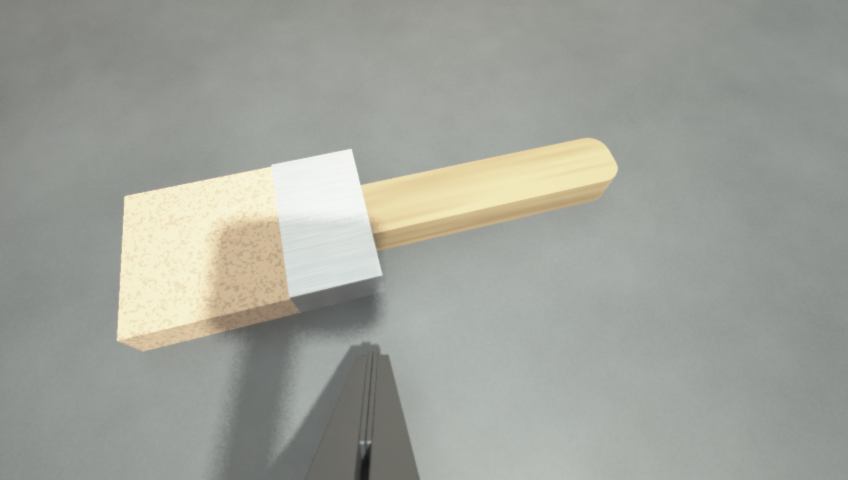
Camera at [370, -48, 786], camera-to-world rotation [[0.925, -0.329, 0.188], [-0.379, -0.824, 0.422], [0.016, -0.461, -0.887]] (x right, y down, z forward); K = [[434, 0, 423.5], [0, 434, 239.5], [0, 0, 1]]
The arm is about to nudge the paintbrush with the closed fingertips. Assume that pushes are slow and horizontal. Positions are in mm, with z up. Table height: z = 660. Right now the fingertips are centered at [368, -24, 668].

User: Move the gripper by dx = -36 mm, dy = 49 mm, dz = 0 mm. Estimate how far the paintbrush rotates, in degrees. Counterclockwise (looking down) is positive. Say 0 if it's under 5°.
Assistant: -15

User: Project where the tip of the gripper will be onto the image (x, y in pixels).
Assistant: [205, 262]

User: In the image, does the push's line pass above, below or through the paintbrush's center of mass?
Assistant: Below it
